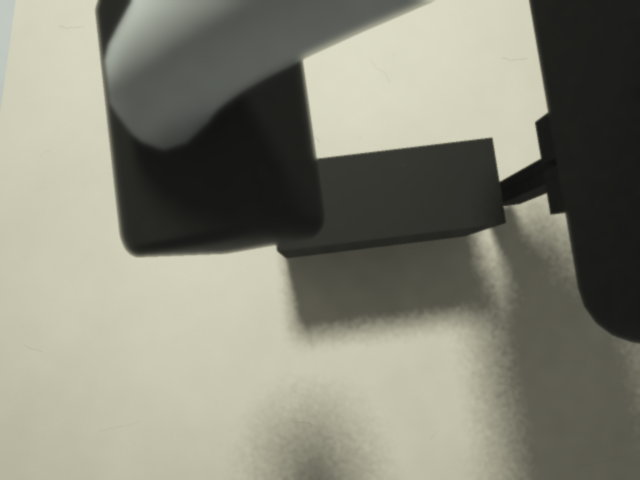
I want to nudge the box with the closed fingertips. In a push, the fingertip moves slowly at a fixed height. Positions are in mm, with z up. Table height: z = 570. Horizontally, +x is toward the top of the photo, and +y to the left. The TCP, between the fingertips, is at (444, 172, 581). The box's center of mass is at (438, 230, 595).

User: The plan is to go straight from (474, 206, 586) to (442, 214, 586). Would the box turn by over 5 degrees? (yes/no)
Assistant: yes
